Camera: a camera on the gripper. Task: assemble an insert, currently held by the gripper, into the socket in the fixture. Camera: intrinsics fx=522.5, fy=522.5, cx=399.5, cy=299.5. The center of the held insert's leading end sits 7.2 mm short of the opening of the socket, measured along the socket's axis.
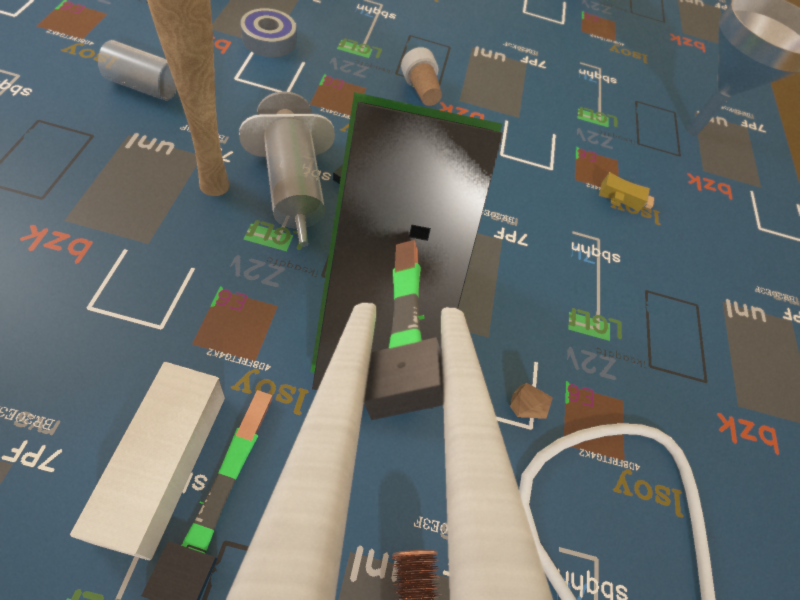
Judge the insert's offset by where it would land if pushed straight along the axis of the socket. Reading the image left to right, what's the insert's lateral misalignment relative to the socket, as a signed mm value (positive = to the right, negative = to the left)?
-4.5 mm

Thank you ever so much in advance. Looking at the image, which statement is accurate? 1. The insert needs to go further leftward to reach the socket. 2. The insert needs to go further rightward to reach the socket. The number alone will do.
2

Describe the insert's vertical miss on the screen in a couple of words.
Too far down

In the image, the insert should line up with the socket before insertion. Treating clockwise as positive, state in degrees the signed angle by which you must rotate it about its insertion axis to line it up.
+27.9°

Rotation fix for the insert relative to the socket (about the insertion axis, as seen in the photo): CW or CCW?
CW

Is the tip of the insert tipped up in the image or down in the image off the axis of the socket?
up

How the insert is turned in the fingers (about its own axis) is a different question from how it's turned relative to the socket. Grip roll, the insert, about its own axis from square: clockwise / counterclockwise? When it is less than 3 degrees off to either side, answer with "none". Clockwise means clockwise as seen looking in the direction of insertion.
counterclockwise

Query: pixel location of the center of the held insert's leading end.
(406, 247)

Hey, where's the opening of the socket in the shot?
(419, 232)

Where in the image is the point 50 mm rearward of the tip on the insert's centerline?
(405, 335)

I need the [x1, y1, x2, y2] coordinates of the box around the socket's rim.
[408, 224, 430, 241]

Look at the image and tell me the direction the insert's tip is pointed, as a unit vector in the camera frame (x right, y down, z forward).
[0.02, -0.52, 0.85]

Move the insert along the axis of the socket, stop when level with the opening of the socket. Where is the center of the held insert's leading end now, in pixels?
(406, 241)

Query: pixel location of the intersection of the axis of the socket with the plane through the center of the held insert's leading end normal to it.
(420, 238)
